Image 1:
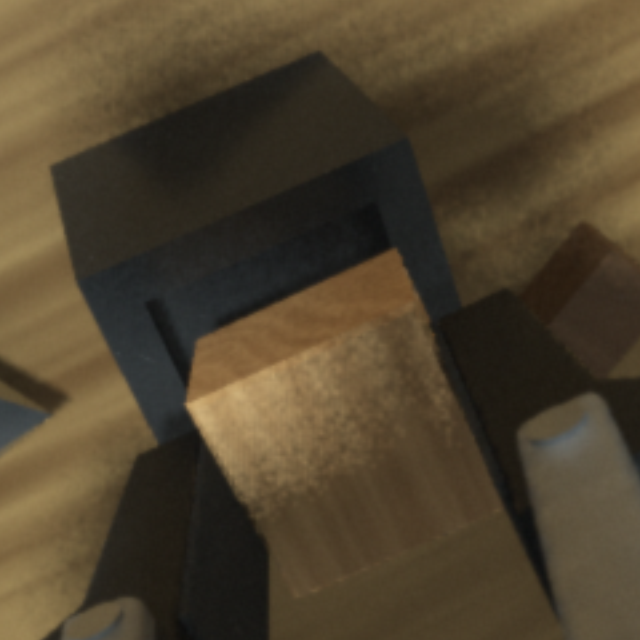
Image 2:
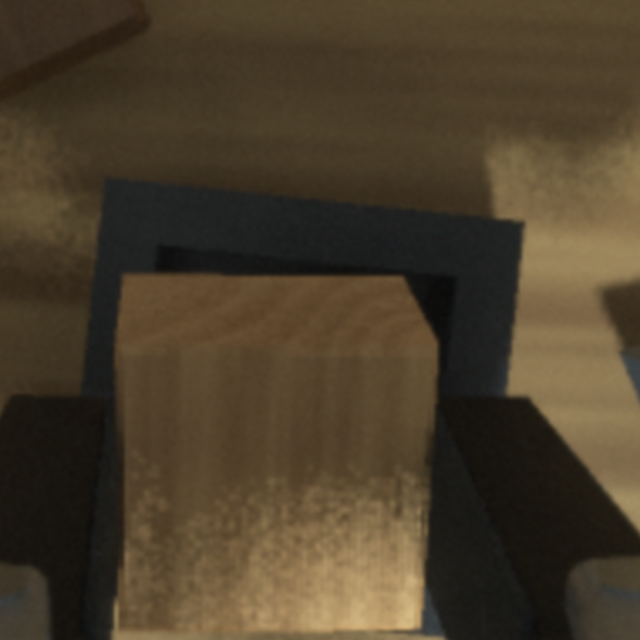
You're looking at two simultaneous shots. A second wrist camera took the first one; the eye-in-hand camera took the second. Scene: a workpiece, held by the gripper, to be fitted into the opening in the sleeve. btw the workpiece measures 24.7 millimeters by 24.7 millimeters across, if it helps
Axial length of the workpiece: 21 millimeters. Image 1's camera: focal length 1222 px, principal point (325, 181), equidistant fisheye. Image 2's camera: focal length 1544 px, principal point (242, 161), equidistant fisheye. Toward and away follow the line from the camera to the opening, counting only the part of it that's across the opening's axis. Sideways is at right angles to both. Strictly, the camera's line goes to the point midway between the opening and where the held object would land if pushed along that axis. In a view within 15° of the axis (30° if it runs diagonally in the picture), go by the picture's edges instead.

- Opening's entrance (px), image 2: (289, 410)
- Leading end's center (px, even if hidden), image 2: (260, 404)
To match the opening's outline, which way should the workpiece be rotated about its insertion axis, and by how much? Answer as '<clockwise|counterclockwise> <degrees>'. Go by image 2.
clockwise 5
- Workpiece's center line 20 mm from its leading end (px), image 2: (273, 492)
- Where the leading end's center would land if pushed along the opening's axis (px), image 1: (320, 348)
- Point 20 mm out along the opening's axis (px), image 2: (274, 428)
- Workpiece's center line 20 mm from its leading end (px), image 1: (353, 456)
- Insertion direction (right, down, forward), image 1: [-0.29, -0.37, 0.88]
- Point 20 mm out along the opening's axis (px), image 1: (351, 441)
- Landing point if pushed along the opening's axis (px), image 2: (267, 397)
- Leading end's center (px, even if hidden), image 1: (341, 385)
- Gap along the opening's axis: 8.6 mm
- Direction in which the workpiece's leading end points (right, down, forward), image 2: [-0.04, -0.20, 0.98]
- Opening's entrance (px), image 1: (300, 349)
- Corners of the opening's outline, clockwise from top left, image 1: (144, 303), (376, 200), (440, 389), (232, 484)
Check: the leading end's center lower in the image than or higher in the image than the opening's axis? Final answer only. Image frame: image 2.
Higher
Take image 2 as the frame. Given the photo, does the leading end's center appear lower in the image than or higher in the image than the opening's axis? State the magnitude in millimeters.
Higher, 1.2 mm
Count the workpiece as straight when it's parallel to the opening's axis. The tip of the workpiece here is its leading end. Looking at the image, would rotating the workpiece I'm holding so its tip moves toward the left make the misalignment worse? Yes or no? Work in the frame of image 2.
Yes
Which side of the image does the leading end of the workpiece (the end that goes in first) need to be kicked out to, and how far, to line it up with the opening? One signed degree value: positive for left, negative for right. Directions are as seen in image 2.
-8°
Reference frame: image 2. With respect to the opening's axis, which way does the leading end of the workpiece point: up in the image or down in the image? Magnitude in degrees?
Up, 16°
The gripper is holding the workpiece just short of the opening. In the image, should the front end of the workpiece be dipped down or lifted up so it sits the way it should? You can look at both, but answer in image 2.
down
